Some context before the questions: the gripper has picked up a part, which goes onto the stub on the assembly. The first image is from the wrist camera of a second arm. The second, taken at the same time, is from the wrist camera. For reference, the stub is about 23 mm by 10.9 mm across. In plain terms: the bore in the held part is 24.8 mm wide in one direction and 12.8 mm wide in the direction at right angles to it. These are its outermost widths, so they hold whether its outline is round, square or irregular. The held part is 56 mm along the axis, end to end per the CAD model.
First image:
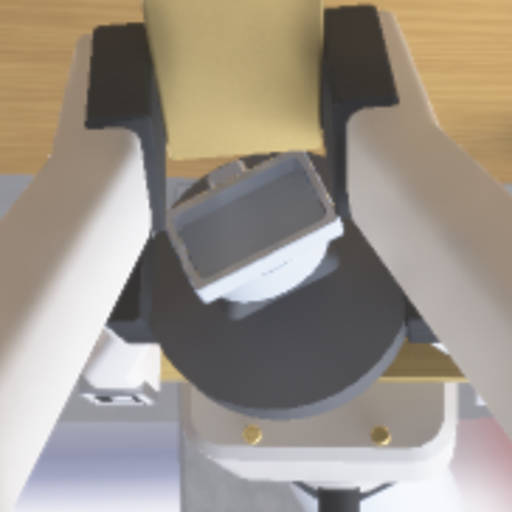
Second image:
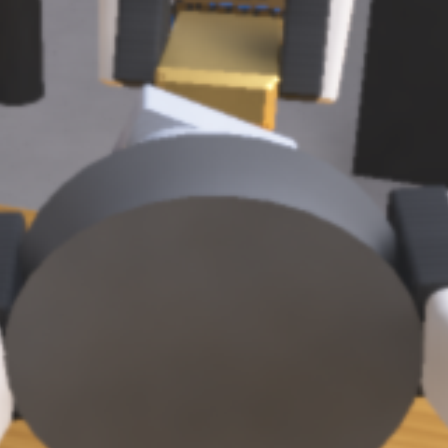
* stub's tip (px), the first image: [243, 130]
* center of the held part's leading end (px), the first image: [248, 217]
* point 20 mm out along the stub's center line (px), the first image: [248, 192]
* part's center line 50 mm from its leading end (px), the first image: [281, 285]
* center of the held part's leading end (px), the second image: [202, 151]
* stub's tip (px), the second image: [214, 102]
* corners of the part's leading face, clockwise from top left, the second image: [143, 82], [298, 142], [257, 215], [107, 160]
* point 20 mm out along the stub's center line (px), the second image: [207, 138]
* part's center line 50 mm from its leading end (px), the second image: [213, 339]
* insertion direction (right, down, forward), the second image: [0.08, -0.46, 0.89]
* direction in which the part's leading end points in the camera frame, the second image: [-0.03, -0.61, 0.79]
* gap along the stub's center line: 27.9 mm
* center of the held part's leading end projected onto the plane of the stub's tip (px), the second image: [213, 100]
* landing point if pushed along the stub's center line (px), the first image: [242, 132]

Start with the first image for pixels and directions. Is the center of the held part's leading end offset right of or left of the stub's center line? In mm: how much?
left, 0.2 mm

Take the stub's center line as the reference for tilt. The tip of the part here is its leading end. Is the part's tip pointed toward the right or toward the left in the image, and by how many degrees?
Toward the left, 7°

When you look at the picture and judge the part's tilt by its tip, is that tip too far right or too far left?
The tip is too far left.

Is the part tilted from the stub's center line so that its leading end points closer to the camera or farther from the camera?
closer

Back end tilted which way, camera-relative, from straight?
Away from the camera.

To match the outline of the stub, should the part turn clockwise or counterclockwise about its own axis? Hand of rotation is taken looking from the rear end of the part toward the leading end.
counterclockwise

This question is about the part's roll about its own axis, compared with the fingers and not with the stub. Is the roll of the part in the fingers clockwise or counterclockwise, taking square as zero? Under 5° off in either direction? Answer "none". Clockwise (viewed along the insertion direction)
clockwise

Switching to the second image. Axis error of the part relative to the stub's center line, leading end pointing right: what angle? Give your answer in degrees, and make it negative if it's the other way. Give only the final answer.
-8

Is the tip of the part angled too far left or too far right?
Too far left
